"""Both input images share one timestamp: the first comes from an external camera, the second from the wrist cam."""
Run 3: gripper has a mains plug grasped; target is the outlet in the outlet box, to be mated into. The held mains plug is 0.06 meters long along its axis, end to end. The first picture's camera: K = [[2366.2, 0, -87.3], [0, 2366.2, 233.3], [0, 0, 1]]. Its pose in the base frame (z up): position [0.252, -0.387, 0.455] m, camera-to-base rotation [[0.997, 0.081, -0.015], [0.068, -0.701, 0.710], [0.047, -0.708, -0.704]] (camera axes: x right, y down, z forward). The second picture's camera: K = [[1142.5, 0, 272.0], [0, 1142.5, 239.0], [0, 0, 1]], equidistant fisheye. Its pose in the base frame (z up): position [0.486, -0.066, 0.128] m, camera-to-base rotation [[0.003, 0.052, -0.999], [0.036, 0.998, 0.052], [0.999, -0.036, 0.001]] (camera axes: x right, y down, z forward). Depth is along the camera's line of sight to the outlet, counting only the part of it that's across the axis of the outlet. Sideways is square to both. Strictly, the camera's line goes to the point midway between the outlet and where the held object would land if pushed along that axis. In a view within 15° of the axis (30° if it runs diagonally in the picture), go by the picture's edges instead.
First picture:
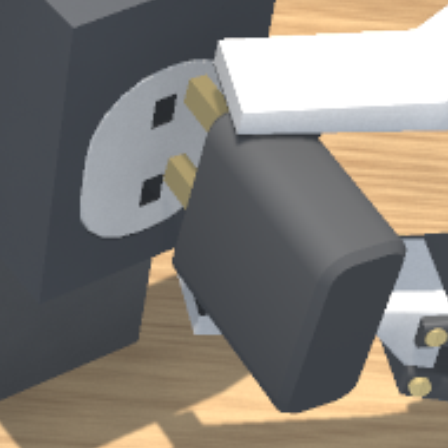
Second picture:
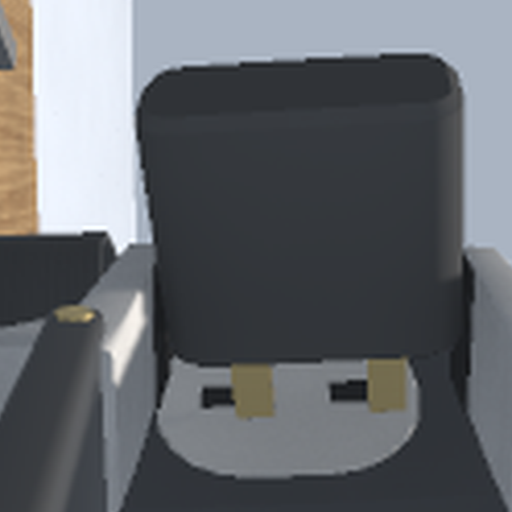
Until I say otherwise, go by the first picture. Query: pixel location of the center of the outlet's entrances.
(157, 151)
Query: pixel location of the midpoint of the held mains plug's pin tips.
(183, 126)
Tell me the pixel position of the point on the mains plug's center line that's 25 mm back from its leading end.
(247, 209)
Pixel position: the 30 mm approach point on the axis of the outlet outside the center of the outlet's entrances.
(245, 243)
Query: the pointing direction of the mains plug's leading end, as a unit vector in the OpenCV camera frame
[-0.44, -0.68, 0.59]
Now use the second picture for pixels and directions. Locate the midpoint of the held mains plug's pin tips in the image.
(321, 409)
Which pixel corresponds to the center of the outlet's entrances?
(287, 394)
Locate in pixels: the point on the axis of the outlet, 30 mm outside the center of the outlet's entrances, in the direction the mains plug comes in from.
(283, 257)
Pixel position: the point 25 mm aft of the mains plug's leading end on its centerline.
(313, 288)
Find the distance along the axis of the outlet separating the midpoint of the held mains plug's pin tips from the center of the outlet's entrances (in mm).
1
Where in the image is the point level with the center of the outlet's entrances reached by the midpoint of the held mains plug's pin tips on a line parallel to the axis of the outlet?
(321, 413)
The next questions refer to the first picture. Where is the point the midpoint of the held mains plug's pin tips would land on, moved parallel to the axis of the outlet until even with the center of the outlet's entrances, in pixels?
(180, 123)
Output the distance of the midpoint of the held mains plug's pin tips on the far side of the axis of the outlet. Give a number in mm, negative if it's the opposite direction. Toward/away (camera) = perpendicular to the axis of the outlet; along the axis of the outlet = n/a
-2
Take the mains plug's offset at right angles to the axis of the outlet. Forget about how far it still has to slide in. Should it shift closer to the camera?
No
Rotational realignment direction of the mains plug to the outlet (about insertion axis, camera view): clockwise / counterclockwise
counterclockwise
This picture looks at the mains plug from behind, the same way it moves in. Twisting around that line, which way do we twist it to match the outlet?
Counterclockwise.
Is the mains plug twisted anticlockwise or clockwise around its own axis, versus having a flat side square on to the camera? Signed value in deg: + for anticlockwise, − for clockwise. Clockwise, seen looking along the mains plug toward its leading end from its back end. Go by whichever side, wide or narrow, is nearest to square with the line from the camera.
-36
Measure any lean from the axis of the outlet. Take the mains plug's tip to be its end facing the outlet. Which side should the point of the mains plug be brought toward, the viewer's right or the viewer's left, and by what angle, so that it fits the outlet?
The viewer's left, 5°
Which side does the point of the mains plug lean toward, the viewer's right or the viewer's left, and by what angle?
The viewer's right, 5°
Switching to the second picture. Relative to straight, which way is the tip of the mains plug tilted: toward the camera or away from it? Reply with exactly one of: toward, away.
toward
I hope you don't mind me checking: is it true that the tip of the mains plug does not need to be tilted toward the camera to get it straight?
Yes
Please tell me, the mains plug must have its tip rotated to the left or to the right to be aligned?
To the left.
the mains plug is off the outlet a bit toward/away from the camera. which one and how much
toward, 5 mm
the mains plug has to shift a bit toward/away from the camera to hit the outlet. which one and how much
away, 5 mm
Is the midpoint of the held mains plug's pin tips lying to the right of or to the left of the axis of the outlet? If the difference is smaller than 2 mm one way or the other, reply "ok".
Right
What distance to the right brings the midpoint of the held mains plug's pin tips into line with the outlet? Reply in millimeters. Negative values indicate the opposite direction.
-6
